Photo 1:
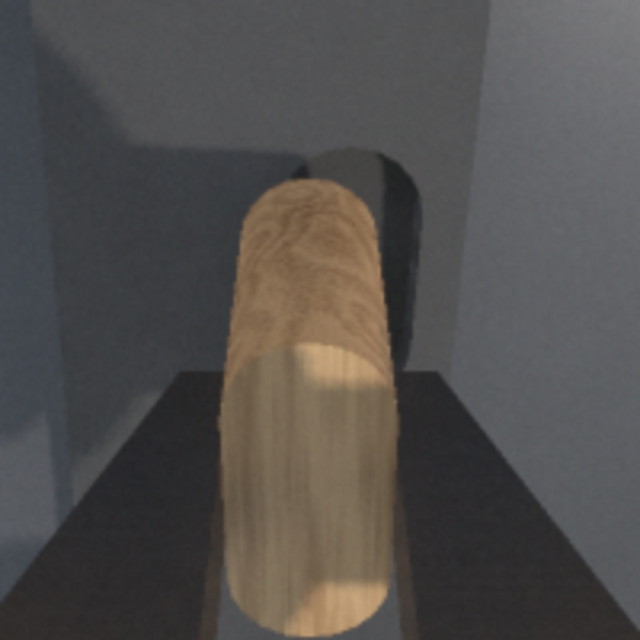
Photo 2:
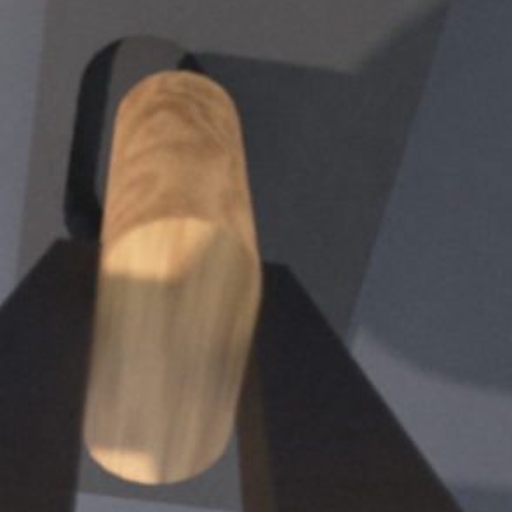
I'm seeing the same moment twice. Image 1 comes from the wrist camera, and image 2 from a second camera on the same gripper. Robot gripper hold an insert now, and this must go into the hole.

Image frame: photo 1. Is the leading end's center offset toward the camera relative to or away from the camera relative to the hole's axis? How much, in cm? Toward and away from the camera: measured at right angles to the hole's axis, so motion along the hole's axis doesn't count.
0.0 cm

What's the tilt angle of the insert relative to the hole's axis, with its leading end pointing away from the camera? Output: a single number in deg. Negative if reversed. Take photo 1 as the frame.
0

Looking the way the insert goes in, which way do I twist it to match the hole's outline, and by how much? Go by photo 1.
Clockwise, 2°

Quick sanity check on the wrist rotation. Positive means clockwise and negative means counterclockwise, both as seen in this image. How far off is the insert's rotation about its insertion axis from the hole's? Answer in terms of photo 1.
-2°
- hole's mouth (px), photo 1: (346, 282)
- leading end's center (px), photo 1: (308, 310)
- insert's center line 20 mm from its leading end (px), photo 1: (308, 398)
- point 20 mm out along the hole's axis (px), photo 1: (351, 361)
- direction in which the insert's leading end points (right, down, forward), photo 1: [0.00, -0.52, 0.85]
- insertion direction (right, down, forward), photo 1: [0.00, -0.52, 0.85]
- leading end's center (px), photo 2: (167, 190)
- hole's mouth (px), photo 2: (134, 157)
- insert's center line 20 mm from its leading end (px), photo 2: (167, 268)
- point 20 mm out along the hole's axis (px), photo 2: (129, 227)
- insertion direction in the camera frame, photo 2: [0.00, -0.52, 0.85]
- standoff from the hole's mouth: 0.8 cm
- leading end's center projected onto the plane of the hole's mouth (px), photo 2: (167, 163)
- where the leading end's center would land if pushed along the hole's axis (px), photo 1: (308, 280)

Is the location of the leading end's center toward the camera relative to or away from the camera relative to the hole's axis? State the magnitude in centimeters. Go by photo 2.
away, 0.1 cm

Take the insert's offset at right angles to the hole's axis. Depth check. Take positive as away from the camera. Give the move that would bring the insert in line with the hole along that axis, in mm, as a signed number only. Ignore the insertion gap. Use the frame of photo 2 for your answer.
-1
